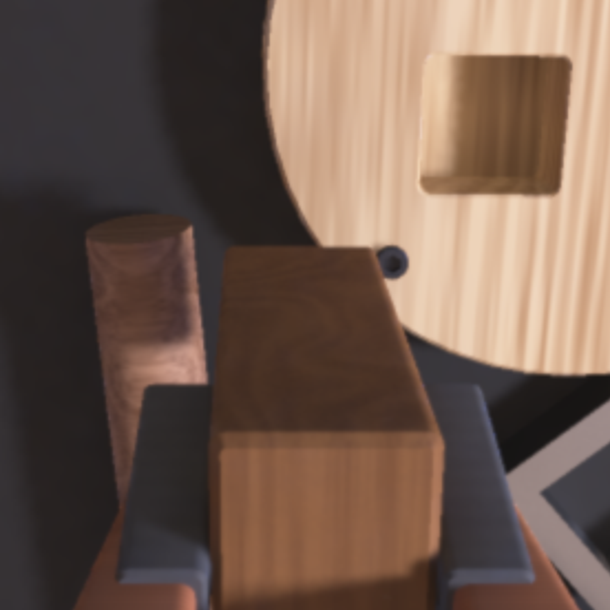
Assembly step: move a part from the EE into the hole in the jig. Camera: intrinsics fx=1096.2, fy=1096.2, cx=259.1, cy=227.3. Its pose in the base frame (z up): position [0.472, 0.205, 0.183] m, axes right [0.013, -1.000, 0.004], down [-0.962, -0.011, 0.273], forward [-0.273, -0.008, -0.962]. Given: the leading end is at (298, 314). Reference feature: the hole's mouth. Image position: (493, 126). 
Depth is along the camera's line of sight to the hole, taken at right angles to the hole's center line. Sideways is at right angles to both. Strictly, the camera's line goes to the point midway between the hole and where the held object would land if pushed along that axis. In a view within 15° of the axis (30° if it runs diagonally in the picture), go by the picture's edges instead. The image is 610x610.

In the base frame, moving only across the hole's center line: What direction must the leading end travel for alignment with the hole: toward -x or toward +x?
+x
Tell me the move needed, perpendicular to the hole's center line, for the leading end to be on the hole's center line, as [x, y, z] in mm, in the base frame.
[25.2, -30.6, 0.0]
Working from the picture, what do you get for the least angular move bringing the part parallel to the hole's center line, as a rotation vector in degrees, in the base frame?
[0, 0, 0]
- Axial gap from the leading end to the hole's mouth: 0.0176 m
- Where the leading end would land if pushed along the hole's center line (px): (294, 277)
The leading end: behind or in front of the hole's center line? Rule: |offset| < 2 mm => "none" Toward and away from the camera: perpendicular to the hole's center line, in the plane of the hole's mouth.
Behind
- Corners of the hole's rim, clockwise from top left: (426, 54), (570, 56), (557, 196), (419, 194)
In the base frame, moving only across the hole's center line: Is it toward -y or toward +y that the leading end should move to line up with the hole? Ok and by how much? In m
-y, 0.0306 m
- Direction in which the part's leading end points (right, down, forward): [-0.01, -0.28, 0.96]
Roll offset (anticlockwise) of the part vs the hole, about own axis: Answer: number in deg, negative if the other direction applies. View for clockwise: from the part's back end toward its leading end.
1
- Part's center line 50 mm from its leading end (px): (318, 485)
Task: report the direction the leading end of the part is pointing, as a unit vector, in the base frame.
[0.01, 0.00, -1.00]
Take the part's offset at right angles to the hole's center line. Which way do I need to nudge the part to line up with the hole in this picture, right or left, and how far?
Right, 38.8 mm
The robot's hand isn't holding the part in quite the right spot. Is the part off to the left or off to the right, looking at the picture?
It's off to the left.
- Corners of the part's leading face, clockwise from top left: (231, 251), (367, 251), (363, 376), (232, 376)
